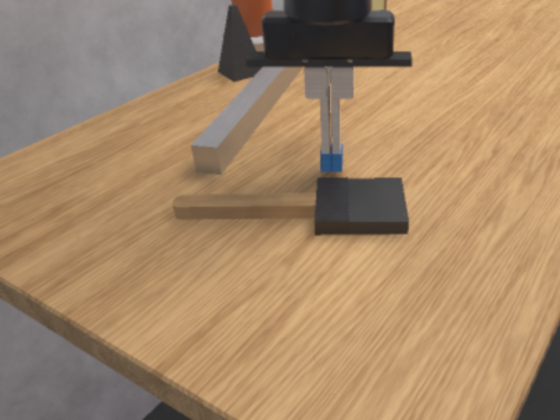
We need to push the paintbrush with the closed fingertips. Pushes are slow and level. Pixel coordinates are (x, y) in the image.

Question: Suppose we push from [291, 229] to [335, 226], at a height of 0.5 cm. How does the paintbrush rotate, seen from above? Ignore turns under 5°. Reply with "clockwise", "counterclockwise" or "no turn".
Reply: counterclockwise
